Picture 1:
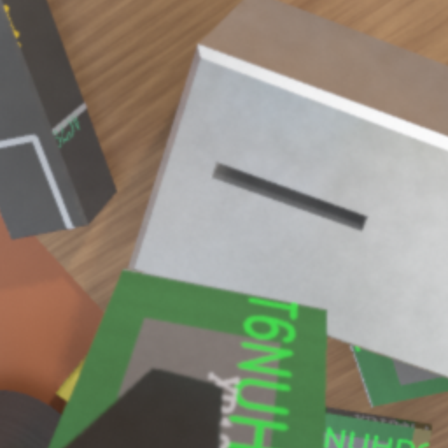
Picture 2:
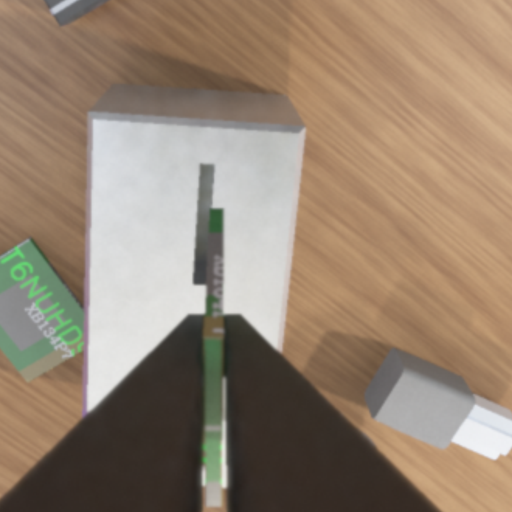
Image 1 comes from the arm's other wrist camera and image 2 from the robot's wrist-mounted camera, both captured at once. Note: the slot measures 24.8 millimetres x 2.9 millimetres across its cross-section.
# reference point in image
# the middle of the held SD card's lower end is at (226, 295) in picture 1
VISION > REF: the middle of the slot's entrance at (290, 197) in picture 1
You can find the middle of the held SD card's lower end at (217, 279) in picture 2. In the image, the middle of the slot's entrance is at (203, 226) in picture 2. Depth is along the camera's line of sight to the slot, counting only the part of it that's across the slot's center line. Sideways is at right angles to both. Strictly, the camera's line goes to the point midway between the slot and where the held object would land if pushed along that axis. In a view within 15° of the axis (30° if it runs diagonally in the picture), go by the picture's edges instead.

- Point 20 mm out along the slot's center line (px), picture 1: (263, 265)
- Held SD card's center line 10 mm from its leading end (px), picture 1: (214, 352)
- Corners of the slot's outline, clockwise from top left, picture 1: (216, 161), (368, 216), (362, 231), (211, 177)
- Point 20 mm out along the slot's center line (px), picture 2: (201, 265)
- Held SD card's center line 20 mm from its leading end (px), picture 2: (215, 361)
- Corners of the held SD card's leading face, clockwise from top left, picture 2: (209, 207), (224, 207), (223, 346), (210, 345)
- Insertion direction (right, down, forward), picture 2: [0.00, -0.30, 0.95]
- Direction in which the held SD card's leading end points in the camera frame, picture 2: [0.02, -0.42, 0.91]
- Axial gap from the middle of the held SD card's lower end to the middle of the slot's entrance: 32 mm
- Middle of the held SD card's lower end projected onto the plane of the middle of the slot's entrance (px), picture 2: (216, 213)
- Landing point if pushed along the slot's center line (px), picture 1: (278, 178)
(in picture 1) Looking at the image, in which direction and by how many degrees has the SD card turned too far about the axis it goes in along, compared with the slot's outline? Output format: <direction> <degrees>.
counterclockwise 4
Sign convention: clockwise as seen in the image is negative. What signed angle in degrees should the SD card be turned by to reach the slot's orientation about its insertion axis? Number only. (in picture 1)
-4
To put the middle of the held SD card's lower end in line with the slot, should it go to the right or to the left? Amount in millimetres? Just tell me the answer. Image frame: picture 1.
3 mm right
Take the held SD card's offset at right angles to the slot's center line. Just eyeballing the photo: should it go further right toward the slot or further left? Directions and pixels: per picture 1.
It should go further right.
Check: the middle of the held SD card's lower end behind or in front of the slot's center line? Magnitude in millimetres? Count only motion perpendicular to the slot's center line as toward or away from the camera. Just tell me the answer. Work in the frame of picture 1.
2 mm in front
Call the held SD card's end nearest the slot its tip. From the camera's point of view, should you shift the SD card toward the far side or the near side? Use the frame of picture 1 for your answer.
The far side
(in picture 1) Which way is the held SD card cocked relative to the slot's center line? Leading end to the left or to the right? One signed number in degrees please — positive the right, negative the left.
-8
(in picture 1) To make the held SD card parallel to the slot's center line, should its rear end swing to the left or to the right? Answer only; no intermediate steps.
Left
